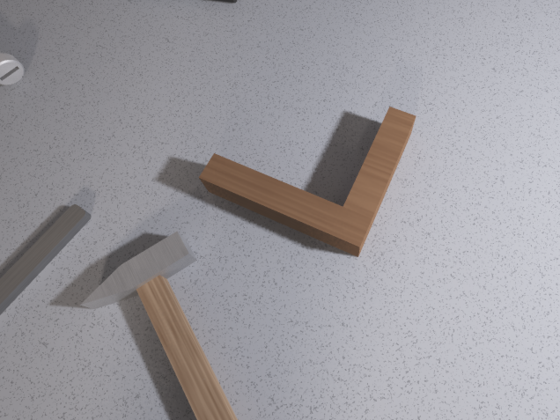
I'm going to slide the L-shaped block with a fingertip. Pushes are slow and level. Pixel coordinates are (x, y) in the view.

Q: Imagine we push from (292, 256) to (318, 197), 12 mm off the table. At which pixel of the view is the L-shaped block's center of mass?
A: (325, 188)

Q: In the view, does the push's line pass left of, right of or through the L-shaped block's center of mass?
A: Through it

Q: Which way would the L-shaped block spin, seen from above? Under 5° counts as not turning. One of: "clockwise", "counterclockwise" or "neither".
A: neither
